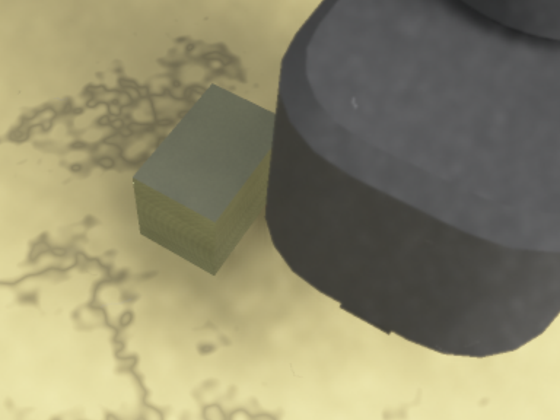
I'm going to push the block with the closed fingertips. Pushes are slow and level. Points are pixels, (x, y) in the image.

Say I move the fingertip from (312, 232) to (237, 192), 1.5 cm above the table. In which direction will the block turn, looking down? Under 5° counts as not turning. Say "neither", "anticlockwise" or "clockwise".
neither
